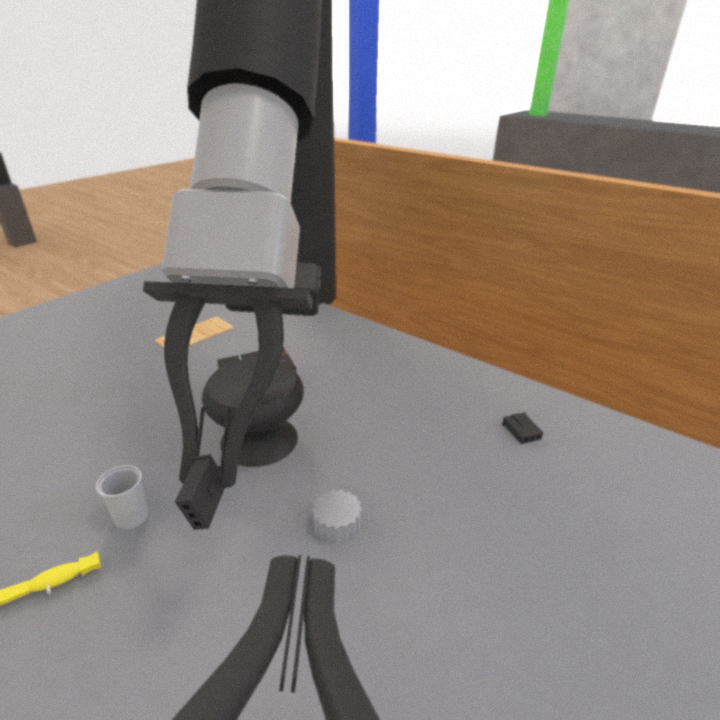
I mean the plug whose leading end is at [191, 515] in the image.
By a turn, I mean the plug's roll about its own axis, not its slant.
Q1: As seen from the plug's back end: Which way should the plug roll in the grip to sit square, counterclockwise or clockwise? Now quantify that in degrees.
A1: Counterclockwise, 15°
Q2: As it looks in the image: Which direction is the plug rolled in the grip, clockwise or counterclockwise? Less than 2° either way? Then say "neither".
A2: Counterclockwise
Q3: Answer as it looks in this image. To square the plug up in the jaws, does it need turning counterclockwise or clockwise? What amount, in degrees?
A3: Clockwise, 15°
